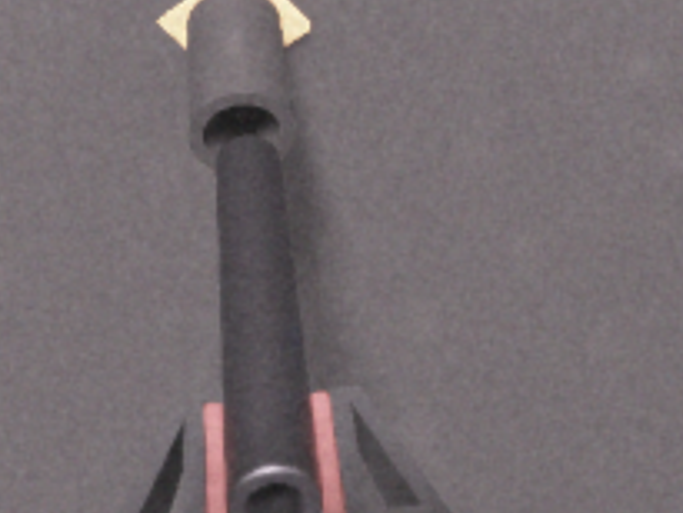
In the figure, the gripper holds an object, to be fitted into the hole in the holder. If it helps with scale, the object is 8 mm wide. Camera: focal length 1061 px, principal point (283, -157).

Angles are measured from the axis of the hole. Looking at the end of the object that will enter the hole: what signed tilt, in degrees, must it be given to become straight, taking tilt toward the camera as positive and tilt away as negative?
10.5°
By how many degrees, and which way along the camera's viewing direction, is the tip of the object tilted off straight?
10.5° away from the camera
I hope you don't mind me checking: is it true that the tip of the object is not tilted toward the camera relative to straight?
Yes
